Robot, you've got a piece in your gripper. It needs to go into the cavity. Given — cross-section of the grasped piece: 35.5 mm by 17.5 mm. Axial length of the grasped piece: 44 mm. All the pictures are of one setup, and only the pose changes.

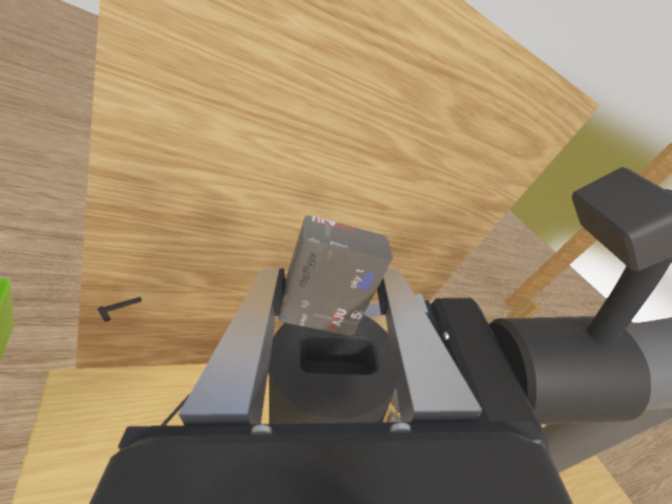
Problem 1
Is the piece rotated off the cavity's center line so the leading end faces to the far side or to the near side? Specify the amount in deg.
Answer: Near side, 2 deg
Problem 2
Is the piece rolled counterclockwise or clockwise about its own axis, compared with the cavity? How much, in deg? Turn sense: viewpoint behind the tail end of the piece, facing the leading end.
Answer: Clockwise, 2 deg
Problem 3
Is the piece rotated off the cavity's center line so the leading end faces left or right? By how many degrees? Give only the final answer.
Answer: Left, 11 deg
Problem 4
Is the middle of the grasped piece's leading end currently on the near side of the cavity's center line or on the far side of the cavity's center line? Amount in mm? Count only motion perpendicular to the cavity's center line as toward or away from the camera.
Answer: Near side, 12.4 mm
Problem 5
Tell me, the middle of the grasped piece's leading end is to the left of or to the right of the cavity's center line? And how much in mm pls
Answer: Left, 13.5 mm
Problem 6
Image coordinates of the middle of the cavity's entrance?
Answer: (338, 353)
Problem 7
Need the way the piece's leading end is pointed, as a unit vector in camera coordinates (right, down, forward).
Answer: [-0.31, 0.78, 0.55]

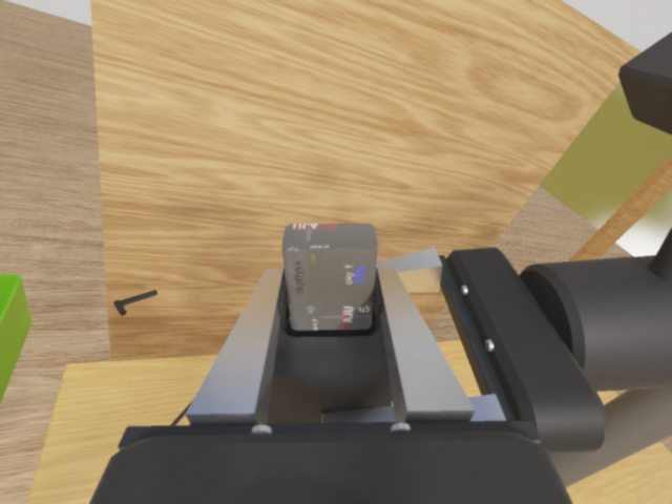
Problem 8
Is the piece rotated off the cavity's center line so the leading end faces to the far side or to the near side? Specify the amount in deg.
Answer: 0 deg
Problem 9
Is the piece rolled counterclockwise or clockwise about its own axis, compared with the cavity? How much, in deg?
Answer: 0 deg
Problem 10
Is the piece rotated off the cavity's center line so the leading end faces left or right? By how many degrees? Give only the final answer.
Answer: 0 deg
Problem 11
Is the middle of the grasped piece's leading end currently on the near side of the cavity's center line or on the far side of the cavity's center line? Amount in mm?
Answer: Near side, 1.0 mm
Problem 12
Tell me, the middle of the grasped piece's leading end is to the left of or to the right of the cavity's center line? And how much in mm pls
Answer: Right, 0.2 mm
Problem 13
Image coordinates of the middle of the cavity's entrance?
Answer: (330, 313)
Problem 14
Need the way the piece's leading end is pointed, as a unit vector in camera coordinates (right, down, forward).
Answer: [0.00, 0.79, 0.61]

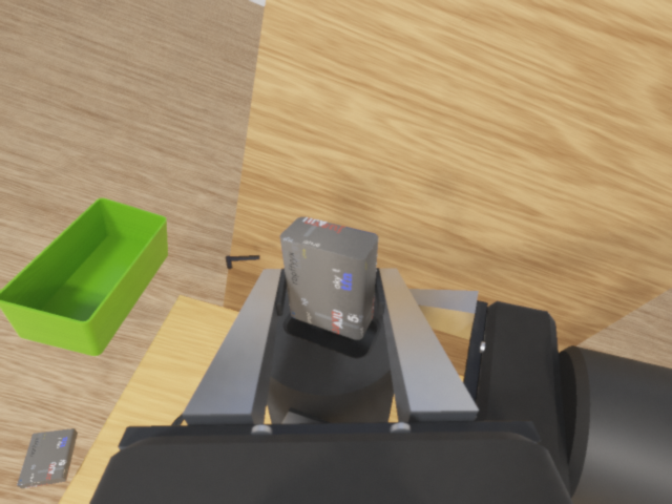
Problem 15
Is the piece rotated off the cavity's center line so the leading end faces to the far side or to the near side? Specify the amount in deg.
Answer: 0 deg
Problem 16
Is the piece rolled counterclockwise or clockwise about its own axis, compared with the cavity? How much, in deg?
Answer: Clockwise, 1 deg
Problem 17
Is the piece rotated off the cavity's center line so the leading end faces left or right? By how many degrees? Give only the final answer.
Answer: Right, 1 deg
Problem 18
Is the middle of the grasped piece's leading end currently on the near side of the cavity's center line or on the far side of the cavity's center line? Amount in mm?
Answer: Near side, 2.1 mm
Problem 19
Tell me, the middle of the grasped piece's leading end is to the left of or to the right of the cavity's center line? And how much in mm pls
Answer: 0.0 mm
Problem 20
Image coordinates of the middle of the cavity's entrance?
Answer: (331, 324)
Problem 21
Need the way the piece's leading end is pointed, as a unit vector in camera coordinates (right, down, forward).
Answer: [0.02, 0.79, 0.61]

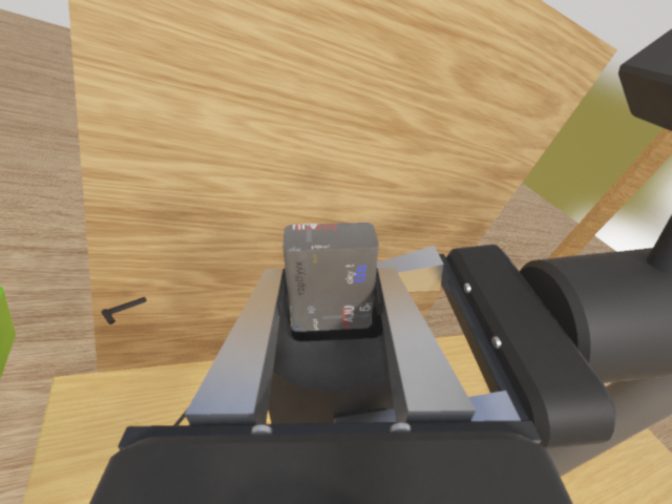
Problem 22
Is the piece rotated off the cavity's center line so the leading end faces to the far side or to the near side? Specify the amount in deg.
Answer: 0 deg
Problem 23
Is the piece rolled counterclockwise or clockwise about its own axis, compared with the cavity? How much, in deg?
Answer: 0 deg
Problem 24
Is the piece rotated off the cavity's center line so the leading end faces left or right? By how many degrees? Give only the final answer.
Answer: 0 deg
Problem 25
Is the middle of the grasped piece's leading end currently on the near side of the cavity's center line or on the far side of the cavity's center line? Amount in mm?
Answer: Far side, 0.7 mm
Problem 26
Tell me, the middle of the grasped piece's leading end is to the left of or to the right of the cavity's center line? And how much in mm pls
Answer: Left, 2.7 mm
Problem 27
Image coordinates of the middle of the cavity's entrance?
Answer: (336, 316)
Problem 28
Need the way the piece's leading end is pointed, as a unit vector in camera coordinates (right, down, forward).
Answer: [-0.01, 0.80, 0.60]

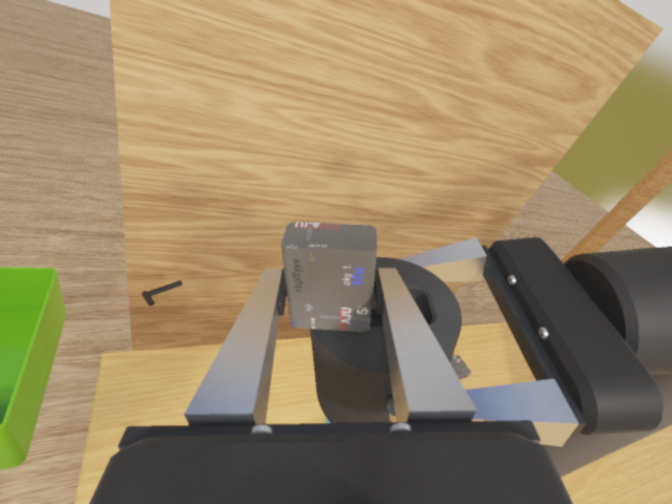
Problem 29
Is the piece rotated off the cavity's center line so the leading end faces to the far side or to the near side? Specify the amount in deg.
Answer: Near side, 2 deg
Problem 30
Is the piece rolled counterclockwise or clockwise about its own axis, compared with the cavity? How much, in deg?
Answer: Clockwise, 5 deg
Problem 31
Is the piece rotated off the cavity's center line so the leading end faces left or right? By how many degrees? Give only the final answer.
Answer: Left, 1 deg
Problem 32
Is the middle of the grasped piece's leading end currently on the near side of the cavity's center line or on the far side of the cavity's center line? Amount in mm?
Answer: Near side, 11.1 mm
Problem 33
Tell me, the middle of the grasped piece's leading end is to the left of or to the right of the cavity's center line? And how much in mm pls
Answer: Left, 26.3 mm
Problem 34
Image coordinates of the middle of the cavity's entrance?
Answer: (387, 304)
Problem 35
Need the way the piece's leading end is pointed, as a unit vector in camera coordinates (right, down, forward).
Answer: [-0.01, 0.80, 0.60]

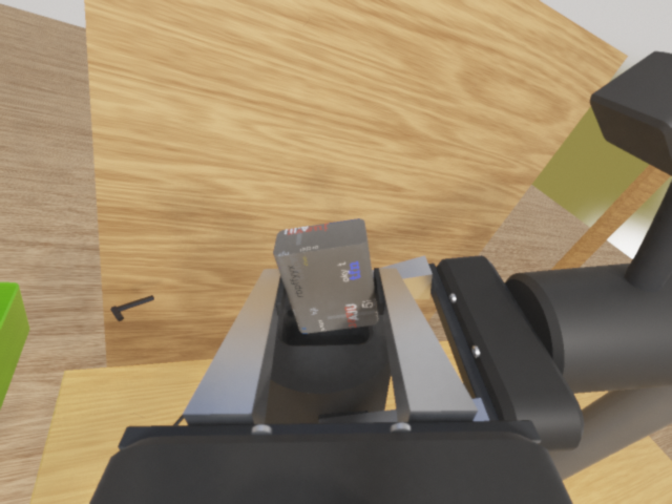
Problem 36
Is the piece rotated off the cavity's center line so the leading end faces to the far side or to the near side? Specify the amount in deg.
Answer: 0 deg
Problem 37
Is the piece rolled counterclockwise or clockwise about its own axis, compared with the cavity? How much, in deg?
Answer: Clockwise, 1 deg
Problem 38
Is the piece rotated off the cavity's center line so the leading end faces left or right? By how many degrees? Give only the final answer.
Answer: Right, 10 deg
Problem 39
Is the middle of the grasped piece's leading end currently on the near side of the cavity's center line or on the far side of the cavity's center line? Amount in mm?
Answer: Near side, 4.0 mm
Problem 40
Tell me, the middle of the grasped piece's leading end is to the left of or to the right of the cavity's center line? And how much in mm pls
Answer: Right, 6.1 mm
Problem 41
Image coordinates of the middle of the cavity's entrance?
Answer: (325, 323)
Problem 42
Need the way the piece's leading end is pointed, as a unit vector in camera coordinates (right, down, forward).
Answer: [0.17, 0.79, 0.59]

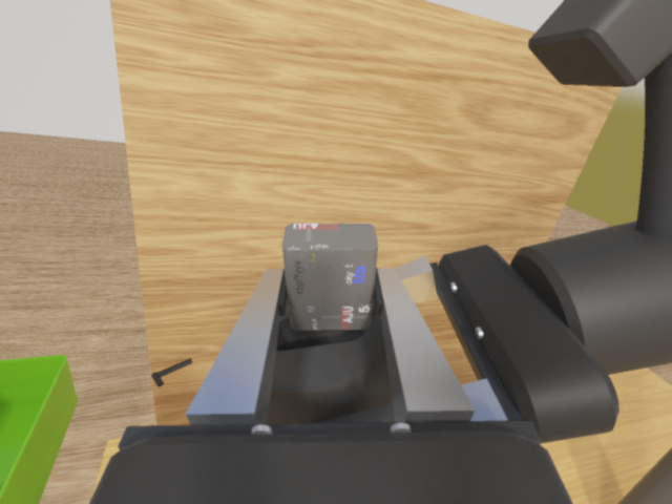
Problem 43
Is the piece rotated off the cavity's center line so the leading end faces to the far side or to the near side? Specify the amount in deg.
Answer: Far side, 12 deg
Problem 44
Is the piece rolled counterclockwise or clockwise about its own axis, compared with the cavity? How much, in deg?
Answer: 0 deg
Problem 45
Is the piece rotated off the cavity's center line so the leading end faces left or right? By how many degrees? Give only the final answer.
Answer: Left, 8 deg
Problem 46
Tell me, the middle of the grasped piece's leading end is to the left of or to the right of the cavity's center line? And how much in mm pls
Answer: Right, 7.2 mm
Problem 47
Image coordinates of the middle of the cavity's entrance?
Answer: (317, 326)
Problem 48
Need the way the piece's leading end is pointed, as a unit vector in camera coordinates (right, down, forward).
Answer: [-0.01, 0.80, 0.60]

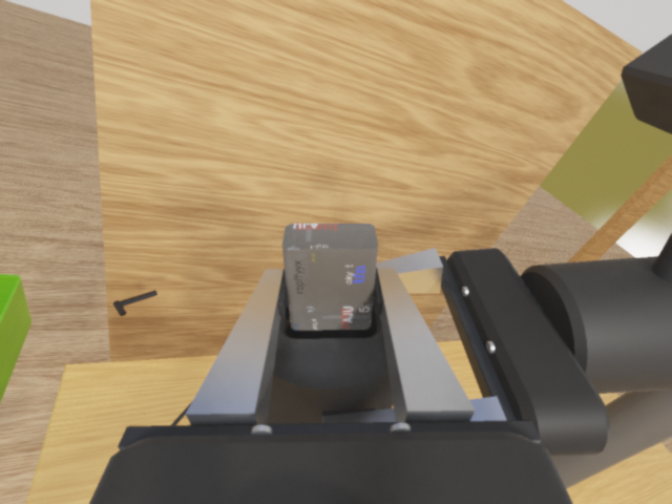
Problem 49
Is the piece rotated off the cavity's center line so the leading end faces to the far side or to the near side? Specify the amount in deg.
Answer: 0 deg
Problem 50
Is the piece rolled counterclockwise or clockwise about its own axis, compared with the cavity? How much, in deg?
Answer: 0 deg
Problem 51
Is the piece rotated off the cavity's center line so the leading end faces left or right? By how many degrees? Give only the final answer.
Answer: 0 deg
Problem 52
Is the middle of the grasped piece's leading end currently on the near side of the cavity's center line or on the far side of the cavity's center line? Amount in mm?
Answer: 0.0 mm
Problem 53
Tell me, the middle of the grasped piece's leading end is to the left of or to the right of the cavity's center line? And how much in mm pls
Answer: 0.0 mm
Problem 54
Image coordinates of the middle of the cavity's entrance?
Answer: (330, 315)
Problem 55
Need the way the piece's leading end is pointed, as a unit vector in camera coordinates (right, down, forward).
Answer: [-0.01, 0.80, 0.60]
